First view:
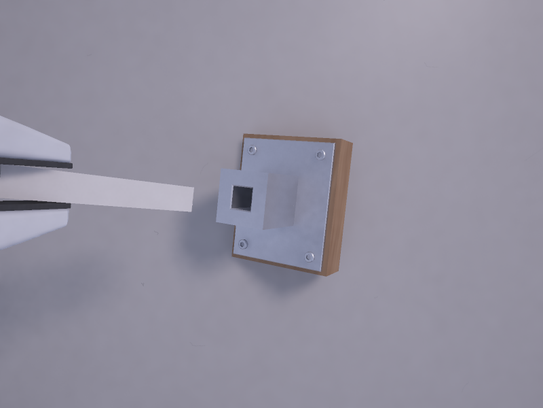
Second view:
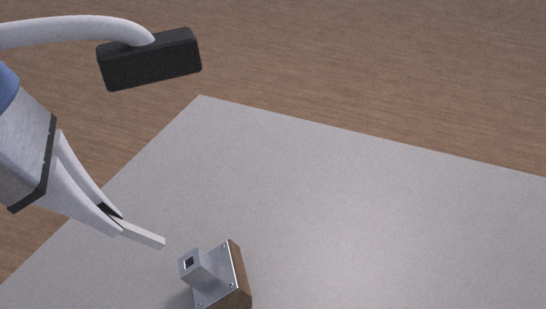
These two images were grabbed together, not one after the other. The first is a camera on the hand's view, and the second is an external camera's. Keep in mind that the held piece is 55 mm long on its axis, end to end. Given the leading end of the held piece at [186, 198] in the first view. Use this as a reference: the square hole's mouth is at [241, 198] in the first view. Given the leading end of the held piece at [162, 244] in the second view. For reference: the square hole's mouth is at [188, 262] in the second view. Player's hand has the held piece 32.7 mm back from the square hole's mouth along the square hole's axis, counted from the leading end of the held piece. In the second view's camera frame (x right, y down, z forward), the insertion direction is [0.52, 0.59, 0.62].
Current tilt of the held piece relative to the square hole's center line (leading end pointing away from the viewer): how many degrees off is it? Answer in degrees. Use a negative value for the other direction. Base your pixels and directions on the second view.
-11
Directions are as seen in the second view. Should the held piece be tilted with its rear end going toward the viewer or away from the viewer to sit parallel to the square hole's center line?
Toward
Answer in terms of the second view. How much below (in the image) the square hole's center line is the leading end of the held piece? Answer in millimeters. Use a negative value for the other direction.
1
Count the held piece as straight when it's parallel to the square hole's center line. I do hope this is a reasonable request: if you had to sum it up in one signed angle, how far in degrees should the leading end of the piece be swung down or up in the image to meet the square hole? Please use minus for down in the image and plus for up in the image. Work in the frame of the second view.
-11°
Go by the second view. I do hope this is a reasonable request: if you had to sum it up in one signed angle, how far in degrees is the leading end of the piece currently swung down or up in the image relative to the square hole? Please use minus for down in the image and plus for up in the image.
+11°
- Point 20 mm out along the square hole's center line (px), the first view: [211, 198]
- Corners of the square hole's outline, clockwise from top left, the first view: [232, 185], [252, 188], [249, 211], [230, 208]
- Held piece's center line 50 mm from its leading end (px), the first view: [15, 182]
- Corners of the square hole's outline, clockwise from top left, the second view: [184, 260], [192, 255], [193, 263], [185, 268]
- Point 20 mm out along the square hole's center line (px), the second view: [173, 251]
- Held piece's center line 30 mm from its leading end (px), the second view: [129, 230]
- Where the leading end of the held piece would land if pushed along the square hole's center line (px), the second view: [188, 262]
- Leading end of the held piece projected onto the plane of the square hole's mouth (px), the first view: [239, 198]
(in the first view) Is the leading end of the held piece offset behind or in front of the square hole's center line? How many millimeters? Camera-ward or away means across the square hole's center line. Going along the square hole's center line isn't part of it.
Behind, 1 mm
